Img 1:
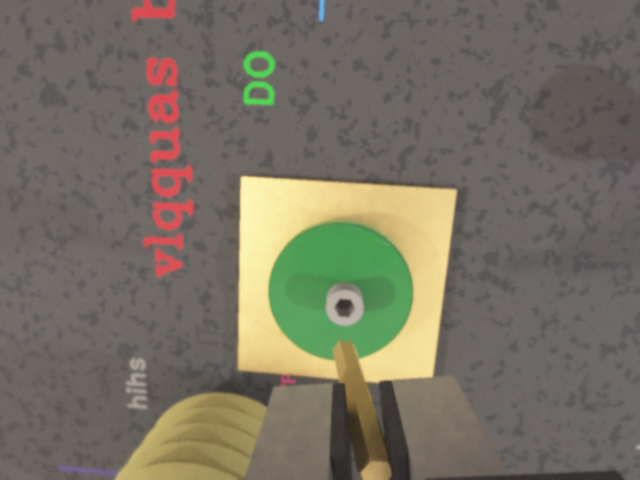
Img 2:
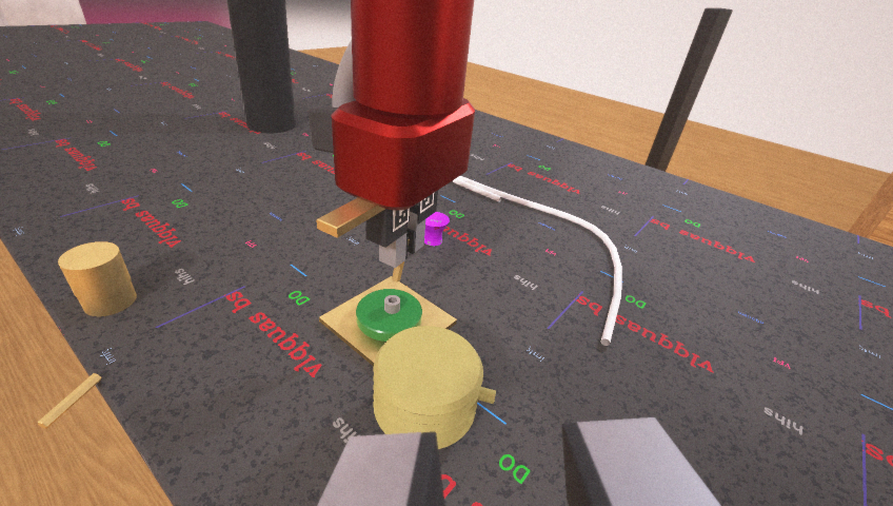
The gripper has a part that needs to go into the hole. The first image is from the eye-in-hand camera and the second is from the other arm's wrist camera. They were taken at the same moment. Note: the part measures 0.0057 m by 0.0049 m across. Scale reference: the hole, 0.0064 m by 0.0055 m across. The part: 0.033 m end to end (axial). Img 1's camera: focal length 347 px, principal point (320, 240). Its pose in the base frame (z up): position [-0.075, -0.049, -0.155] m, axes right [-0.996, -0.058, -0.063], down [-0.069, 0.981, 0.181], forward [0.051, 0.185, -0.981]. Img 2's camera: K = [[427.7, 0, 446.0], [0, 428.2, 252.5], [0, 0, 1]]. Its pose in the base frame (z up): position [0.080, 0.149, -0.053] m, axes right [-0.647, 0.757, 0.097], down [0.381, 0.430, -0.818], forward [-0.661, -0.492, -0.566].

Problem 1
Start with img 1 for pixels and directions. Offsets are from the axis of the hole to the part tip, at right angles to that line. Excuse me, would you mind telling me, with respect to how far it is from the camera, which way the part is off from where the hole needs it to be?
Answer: Too far from the camera
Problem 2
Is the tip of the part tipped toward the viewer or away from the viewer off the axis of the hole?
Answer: toward
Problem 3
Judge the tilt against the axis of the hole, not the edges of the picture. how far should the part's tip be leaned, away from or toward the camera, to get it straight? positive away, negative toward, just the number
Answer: +5°
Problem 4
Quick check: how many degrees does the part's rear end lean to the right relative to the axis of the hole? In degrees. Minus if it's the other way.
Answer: 8
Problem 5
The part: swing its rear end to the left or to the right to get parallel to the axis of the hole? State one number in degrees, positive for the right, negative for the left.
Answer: -8
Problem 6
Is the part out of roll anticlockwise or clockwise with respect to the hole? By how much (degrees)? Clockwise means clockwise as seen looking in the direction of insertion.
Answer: clockwise, 3 degrees
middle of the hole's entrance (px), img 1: (344, 308)
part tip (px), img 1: (344, 349)
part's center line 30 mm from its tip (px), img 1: (372, 458)
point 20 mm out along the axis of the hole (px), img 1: (345, 339)
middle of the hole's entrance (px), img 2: (392, 300)
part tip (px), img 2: (395, 279)
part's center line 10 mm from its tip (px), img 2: (398, 267)
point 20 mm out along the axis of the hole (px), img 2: (393, 277)
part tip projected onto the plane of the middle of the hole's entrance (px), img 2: (395, 302)
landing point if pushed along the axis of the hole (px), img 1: (343, 316)
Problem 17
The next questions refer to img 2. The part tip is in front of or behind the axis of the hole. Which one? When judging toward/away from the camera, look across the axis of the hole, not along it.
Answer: in front
